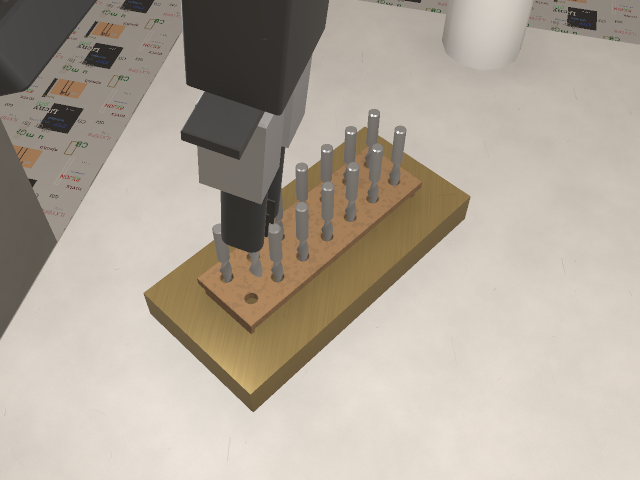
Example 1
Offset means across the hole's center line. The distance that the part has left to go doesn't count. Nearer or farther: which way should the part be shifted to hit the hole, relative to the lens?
Farther

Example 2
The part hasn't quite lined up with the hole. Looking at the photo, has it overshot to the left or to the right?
It has overshot to the right.

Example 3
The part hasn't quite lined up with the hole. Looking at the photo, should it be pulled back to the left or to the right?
It should be pulled back to the left.

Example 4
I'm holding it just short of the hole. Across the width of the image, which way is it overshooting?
To the right.
